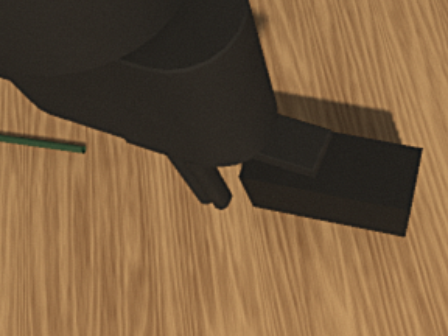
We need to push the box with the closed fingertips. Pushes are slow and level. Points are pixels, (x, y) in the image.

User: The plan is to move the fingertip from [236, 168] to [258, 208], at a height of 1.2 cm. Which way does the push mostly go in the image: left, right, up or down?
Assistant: down

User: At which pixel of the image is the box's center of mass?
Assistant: [333, 179]

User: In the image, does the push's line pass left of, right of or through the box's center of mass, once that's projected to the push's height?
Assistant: Left of it

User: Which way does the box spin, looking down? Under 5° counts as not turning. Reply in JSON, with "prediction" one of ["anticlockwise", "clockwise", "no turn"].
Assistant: {"prediction": "anticlockwise"}
